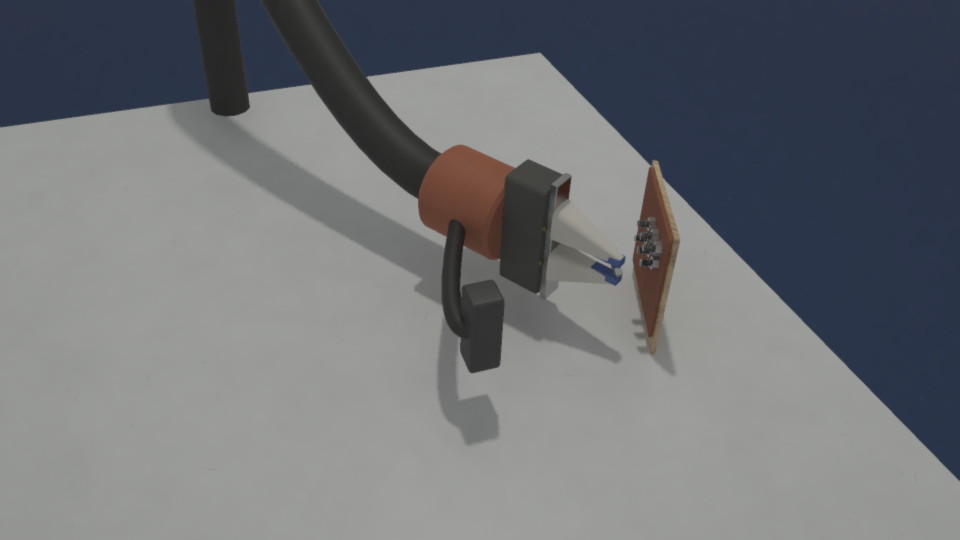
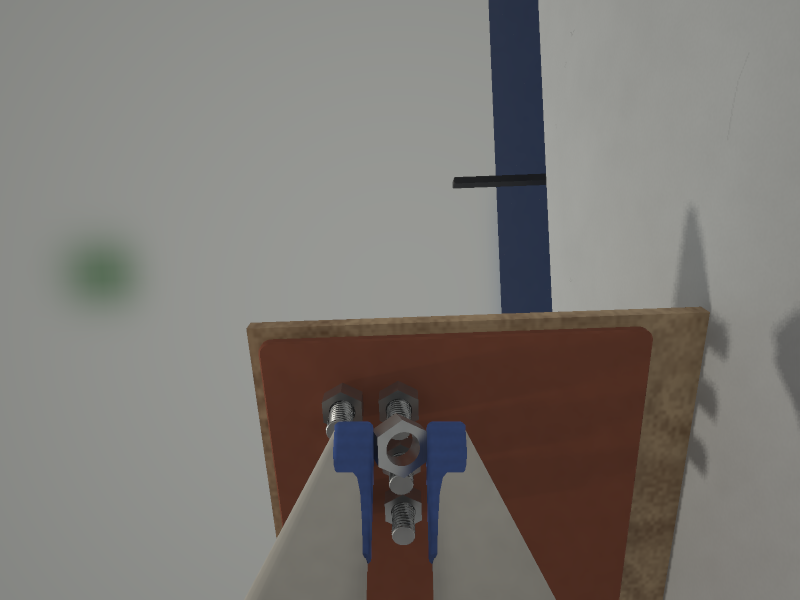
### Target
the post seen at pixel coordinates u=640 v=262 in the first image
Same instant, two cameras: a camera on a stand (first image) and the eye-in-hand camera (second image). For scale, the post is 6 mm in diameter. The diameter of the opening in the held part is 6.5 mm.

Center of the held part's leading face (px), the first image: [620, 268]
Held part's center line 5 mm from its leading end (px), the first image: [613, 270]
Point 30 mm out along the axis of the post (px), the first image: [600, 261]
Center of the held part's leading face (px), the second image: [396, 440]
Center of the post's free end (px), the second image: [398, 429]
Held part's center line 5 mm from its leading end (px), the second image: [403, 449]
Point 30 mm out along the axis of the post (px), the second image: [398, 525]
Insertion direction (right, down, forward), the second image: [0.00, -0.33, 0.94]
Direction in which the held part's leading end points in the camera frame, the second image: [-0.25, -0.07, 0.97]
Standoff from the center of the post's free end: 16.2 mm
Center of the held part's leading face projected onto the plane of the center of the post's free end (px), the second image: [396, 398]
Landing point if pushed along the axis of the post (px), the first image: [641, 269]
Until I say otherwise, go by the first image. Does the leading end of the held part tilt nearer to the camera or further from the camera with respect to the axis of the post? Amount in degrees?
2° further
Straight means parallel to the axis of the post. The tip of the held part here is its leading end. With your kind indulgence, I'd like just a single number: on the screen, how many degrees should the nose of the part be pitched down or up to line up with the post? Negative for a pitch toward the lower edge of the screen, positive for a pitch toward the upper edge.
-21°
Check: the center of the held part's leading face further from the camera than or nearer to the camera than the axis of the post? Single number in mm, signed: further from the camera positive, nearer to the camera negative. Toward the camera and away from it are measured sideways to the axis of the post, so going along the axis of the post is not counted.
-6.5
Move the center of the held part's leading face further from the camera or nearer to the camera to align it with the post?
Further
